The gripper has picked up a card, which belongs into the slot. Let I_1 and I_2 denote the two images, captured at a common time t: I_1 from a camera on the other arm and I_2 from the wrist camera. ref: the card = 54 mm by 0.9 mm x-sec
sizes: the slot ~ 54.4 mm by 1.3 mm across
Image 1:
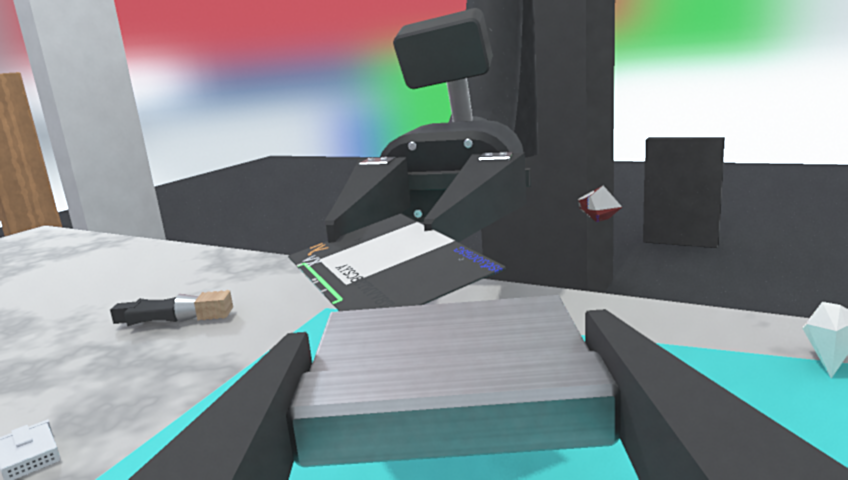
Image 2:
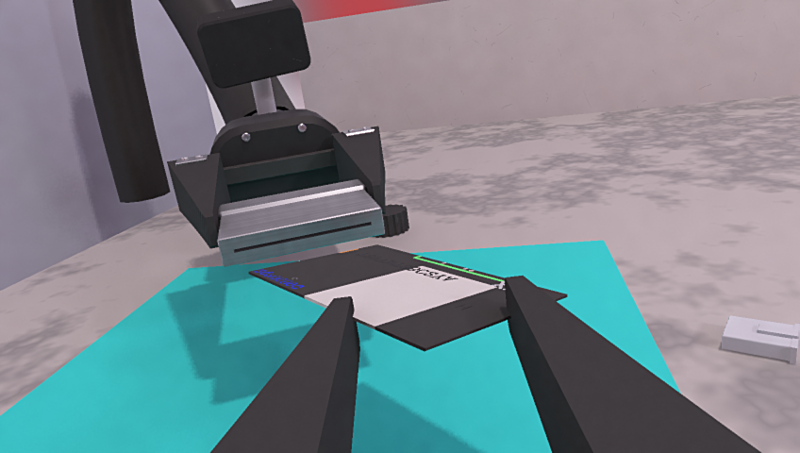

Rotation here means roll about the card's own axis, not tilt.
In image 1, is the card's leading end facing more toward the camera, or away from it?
toward
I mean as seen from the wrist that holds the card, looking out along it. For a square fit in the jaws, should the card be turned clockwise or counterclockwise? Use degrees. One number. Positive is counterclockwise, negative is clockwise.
8.1
